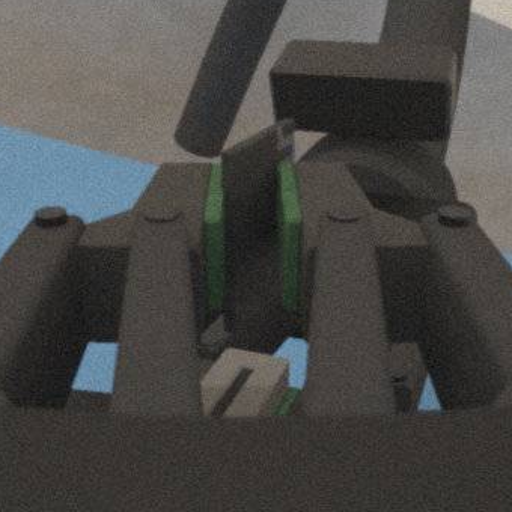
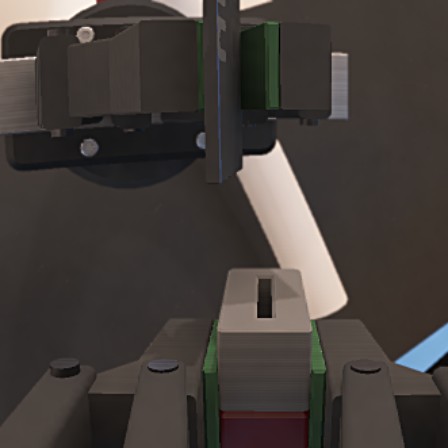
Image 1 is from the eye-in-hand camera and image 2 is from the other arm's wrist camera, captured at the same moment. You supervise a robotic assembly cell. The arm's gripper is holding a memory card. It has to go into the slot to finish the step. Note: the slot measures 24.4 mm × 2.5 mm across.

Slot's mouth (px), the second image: [264, 294]
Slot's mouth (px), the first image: [227, 396]
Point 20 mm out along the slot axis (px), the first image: [224, 307]
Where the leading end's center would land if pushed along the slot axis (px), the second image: [227, 296]
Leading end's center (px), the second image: [226, 175]
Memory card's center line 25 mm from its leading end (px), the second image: [223, 28]
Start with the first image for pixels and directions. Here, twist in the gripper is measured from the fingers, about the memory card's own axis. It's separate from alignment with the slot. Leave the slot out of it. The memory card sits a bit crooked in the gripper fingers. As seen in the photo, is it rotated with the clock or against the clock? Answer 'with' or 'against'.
with
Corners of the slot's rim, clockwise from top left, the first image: [243, 365], [254, 367], [208, 432], [196, 429]
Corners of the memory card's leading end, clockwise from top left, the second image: [206, 184], [231, 169], [242, 169], [219, 183]
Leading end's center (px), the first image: [260, 303]
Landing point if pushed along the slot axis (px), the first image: [260, 399]
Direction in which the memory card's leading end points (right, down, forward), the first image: [0.00, 0.96, 0.28]
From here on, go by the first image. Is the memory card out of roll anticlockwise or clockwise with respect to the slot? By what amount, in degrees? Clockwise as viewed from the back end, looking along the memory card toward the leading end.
Clockwise, 6°
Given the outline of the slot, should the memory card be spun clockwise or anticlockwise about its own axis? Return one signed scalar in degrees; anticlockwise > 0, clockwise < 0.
+6
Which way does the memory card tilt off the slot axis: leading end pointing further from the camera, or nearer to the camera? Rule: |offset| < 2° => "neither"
neither
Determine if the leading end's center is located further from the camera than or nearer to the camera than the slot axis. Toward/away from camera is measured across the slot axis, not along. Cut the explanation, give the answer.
Nearer
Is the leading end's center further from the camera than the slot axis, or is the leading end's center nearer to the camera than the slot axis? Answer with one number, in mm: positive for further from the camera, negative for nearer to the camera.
-1
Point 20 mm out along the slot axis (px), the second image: [265, 182]
